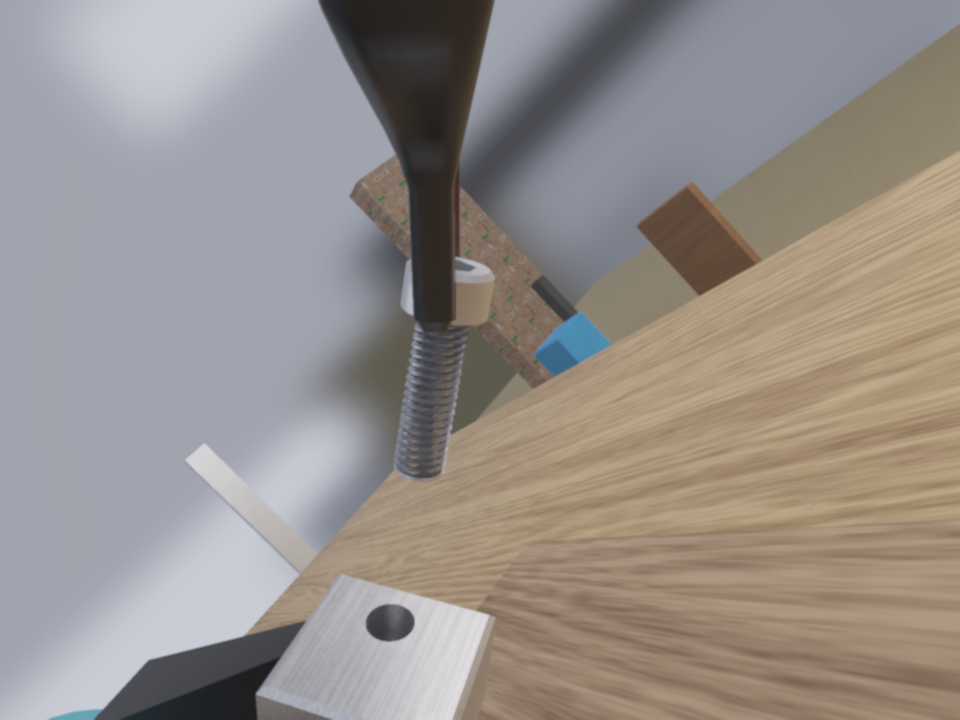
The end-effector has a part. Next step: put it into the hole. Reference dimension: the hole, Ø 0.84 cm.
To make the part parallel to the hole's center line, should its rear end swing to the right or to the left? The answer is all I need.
Left
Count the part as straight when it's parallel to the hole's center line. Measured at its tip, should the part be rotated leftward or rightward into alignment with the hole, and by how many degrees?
Rightward, 5°
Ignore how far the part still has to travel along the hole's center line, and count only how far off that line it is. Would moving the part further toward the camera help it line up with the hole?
Yes
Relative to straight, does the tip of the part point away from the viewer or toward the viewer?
toward
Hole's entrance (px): [390, 622]
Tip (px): [418, 469]
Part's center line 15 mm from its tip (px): [432, 381]
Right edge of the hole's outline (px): [415, 622]
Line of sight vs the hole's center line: 44°
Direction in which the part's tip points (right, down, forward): [-0.17, 0.92, 0.34]
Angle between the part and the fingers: 12°
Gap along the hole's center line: 30 mm
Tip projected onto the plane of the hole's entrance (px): [409, 615]
